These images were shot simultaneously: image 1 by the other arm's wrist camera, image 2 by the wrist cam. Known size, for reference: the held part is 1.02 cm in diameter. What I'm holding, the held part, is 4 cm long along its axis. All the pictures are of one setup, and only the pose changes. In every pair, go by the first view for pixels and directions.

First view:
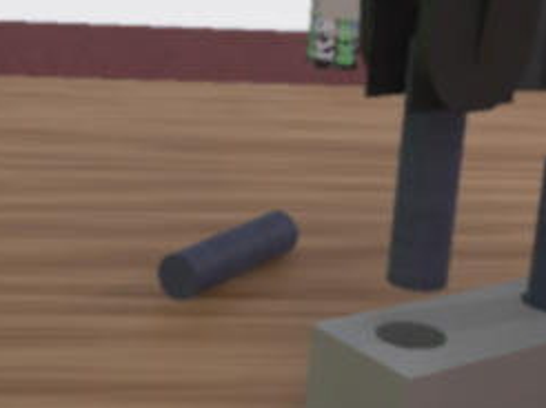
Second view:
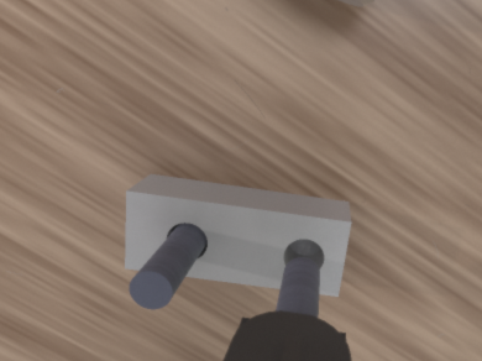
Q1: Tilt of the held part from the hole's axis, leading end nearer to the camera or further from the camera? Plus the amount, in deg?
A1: 0°
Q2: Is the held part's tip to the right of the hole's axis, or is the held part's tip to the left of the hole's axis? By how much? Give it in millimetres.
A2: 0.0 mm
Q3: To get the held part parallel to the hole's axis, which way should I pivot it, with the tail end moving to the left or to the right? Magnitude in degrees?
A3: 0°
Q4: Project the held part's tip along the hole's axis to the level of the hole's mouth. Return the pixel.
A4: (410, 335)

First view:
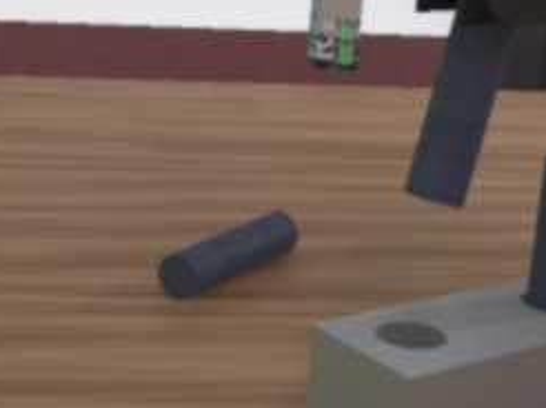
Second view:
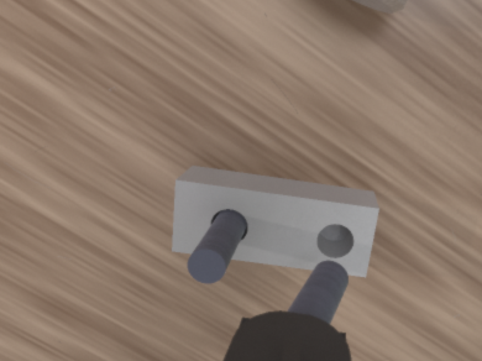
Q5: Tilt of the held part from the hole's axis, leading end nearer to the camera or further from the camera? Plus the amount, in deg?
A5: 11° nearer
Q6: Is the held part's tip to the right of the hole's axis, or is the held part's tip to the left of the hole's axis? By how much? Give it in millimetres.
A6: 1.2 mm right
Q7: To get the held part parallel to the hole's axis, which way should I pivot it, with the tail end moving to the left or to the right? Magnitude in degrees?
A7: 10° left
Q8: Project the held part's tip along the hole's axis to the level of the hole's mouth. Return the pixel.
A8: (418, 333)

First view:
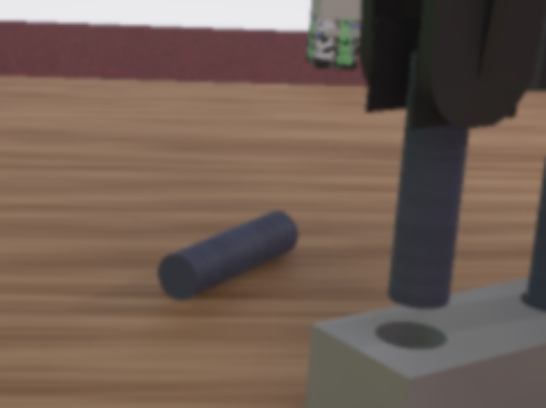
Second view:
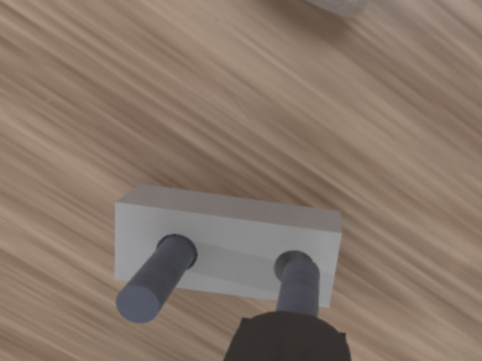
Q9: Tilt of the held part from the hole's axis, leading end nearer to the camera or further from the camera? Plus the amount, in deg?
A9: 0°
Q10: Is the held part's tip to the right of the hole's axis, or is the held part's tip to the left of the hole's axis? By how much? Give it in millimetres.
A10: 0.5 mm right
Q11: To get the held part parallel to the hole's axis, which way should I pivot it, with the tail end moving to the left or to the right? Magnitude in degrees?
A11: 0°
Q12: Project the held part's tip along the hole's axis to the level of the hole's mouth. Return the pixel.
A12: (413, 344)

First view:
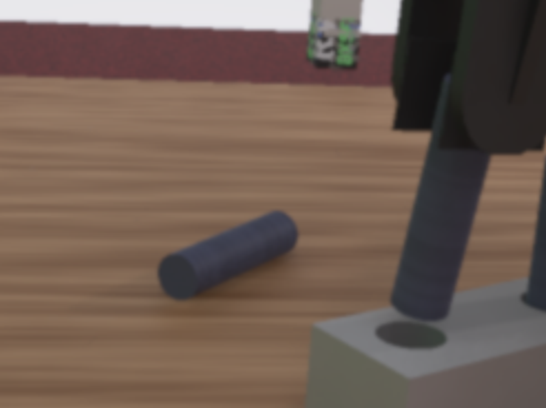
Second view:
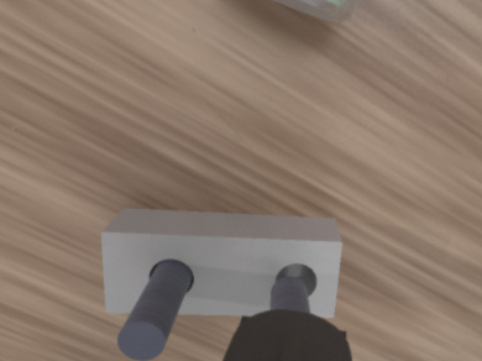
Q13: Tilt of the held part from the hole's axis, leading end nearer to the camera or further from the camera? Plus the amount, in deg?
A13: 7° further
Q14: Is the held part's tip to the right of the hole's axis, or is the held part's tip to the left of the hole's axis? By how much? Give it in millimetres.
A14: 0.9 mm right
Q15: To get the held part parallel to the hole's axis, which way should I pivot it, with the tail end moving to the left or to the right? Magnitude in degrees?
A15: 7° left
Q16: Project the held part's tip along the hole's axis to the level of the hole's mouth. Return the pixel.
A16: (416, 331)
